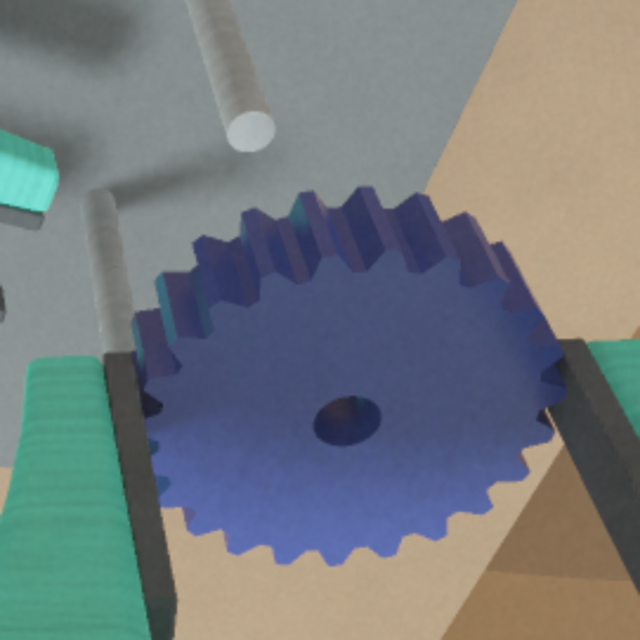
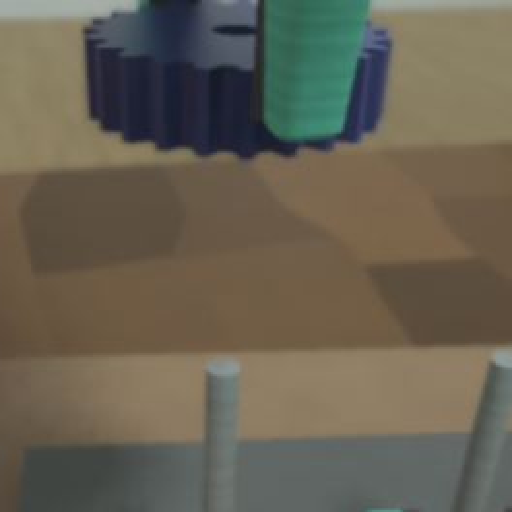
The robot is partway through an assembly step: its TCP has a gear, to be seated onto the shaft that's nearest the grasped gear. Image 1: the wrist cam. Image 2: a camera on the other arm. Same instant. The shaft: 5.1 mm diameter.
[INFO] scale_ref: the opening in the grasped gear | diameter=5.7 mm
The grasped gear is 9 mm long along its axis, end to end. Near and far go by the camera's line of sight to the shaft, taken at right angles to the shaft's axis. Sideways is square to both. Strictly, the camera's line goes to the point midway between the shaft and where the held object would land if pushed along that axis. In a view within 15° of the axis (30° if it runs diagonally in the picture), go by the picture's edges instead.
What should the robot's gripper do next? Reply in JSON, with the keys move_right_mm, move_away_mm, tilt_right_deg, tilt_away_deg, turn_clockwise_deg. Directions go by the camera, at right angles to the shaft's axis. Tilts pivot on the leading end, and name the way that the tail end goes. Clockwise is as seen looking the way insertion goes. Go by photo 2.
{"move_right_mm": 0.0, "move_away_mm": 0.0, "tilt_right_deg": 0, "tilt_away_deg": 0, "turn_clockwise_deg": 0}
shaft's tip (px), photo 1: (251, 131)
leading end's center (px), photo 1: (324, 353)
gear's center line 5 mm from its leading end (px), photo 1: (336, 390)
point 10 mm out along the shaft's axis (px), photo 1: (268, 184)
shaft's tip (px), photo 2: (222, 366)
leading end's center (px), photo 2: (233, 109)
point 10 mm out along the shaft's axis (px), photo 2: (225, 306)
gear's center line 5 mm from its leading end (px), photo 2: (235, 66)
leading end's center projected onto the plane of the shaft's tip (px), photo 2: (223, 366)
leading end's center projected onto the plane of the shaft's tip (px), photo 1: (251, 132)
